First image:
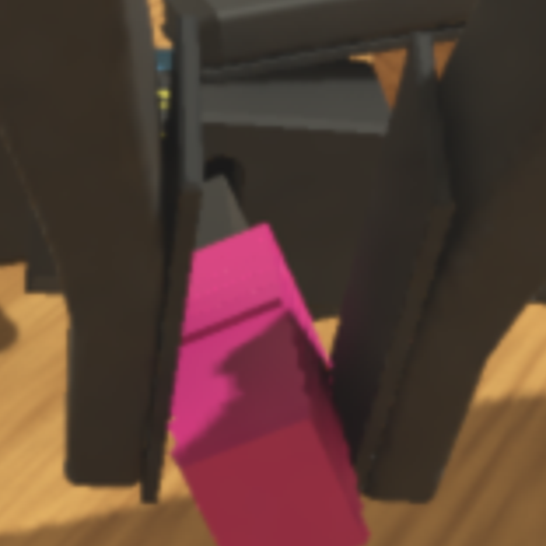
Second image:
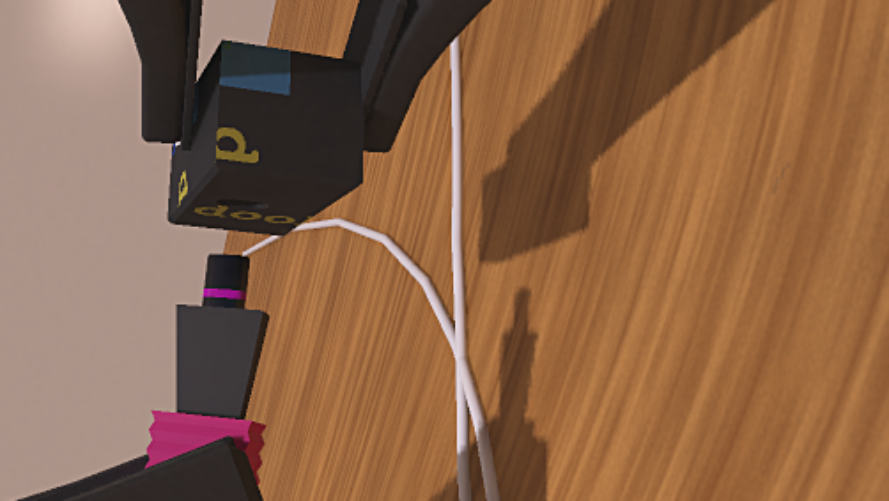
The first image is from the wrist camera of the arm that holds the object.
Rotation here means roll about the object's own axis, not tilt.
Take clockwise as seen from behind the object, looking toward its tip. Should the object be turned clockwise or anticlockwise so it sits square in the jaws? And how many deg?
28 deg clockwise
